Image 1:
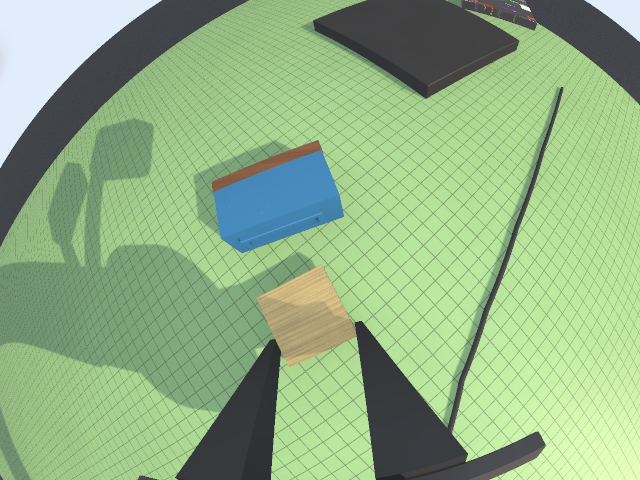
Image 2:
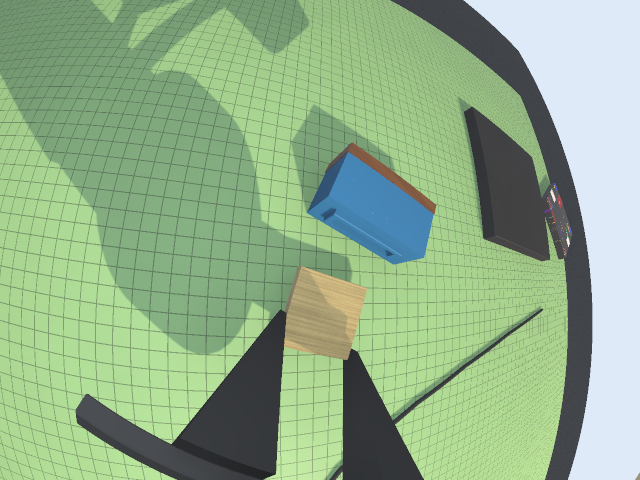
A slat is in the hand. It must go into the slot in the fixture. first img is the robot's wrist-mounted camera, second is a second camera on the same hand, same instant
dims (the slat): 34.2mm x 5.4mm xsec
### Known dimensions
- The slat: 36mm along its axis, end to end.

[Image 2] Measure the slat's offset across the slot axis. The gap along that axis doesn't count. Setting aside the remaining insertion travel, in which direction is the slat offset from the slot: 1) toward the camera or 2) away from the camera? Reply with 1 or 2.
2

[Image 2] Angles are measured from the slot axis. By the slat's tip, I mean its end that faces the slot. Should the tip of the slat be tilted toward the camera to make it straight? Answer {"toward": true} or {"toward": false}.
{"toward": false}

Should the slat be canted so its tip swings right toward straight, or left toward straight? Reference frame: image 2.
Right

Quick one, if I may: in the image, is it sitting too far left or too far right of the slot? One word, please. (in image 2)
left
